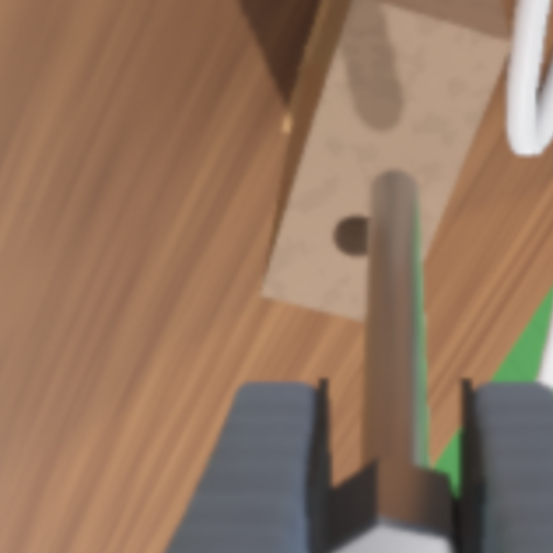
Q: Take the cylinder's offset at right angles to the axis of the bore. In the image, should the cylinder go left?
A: Yes
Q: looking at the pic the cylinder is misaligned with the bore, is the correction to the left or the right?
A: to the left
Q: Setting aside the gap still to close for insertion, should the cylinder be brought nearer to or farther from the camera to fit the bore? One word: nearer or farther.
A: farther
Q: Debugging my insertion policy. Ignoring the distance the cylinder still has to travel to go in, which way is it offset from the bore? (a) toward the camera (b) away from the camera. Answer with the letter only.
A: a
